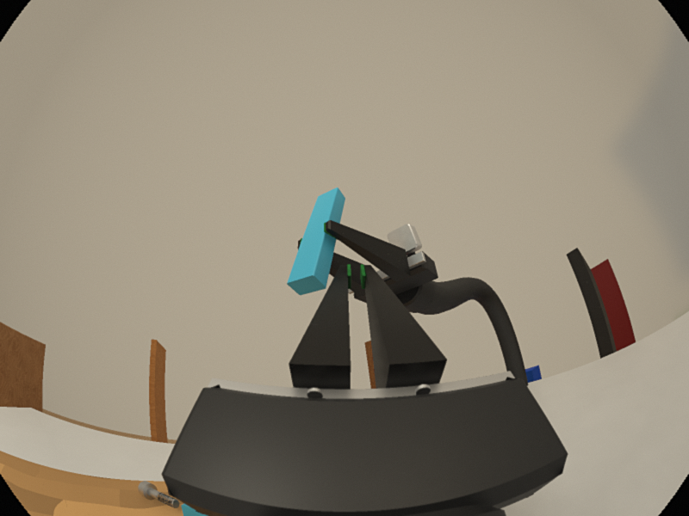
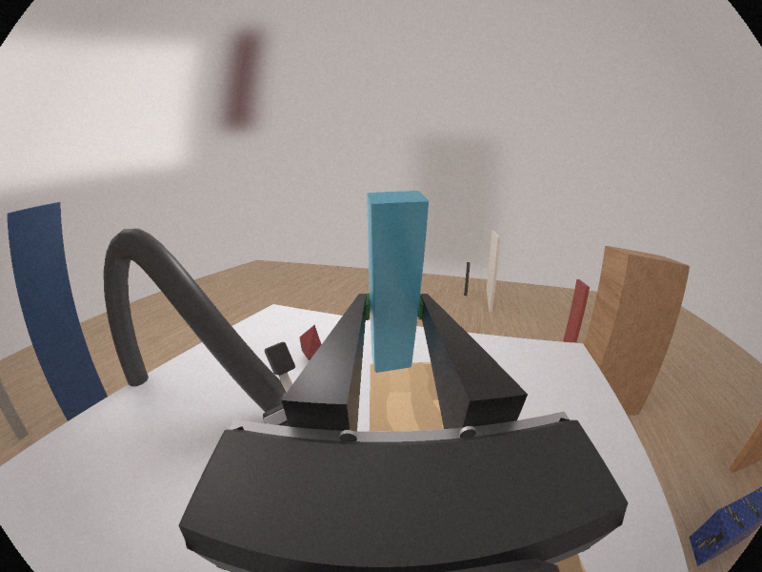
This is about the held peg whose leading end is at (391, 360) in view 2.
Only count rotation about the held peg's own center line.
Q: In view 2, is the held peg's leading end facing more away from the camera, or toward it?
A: away

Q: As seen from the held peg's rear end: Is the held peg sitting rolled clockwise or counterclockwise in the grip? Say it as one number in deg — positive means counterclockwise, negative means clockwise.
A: 10
